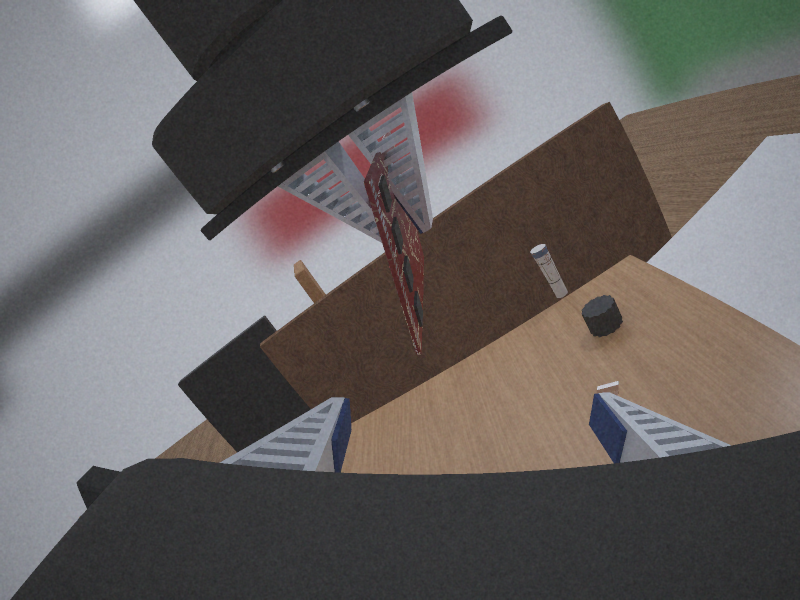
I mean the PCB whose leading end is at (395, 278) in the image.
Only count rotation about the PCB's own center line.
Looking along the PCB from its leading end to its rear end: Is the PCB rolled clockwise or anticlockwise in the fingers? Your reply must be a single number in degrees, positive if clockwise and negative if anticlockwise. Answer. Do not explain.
20
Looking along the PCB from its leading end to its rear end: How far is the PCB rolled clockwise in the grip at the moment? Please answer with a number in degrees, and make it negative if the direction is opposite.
20
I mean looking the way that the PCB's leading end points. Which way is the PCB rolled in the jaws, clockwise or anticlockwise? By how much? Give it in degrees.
Anticlockwise, 20 degrees
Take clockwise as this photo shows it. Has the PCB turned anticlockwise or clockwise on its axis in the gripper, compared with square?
Clockwise
